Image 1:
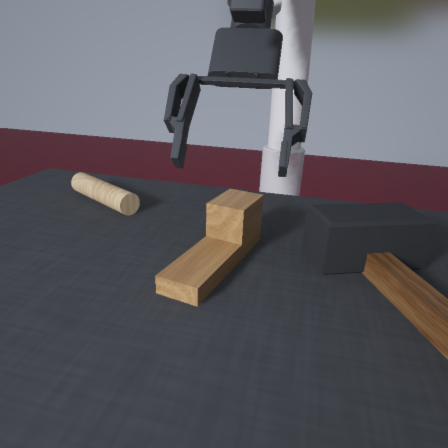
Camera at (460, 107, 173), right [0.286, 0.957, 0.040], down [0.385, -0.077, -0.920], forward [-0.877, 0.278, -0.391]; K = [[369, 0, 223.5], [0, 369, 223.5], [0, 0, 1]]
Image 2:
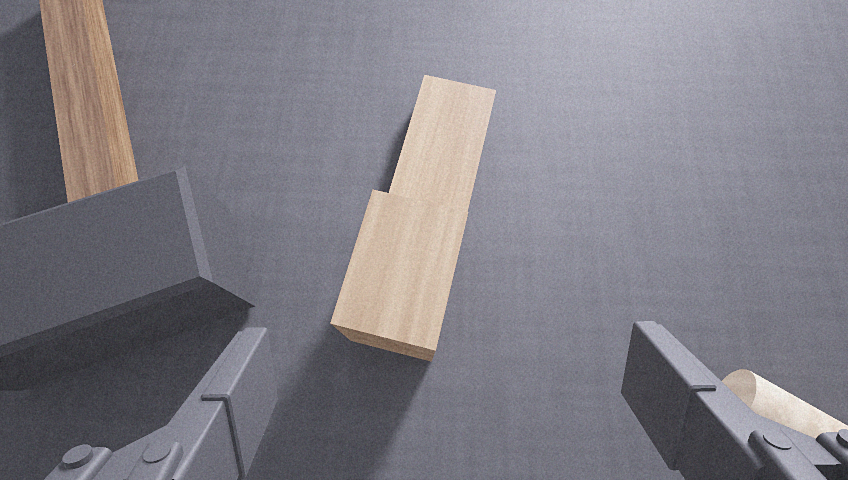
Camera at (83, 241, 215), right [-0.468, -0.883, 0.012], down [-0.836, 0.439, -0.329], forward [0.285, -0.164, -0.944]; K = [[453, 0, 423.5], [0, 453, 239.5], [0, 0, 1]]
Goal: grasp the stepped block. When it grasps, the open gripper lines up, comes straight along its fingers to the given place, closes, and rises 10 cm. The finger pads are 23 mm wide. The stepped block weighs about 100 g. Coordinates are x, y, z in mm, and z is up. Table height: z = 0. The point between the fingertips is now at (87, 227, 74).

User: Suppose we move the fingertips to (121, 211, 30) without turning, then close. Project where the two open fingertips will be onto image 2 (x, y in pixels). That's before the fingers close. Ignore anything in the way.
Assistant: (310, 280) and (564, 276)

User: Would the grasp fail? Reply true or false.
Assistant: false

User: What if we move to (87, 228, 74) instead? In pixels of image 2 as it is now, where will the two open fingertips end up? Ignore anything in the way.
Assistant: (271, 365) and (624, 359)
